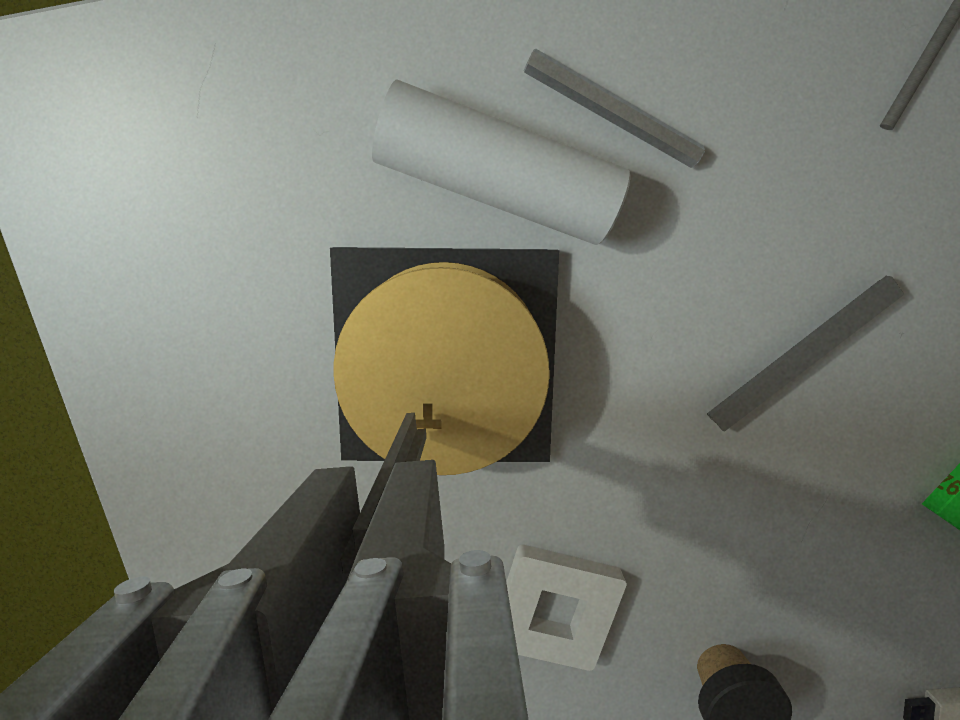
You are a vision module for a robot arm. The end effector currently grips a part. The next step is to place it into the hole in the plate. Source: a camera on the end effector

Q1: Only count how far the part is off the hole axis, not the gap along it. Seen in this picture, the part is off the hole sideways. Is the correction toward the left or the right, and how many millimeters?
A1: Toward the right, 5 mm
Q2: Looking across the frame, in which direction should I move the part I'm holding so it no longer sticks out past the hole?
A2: To the right.
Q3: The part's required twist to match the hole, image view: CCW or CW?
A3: CW
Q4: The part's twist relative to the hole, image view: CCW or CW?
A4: CCW
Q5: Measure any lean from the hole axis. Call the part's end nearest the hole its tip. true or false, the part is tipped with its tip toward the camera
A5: false
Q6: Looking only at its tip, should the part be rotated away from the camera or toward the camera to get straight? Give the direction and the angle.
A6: Toward the camera, 4°
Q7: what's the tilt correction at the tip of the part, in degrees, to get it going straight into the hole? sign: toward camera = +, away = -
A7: +4°
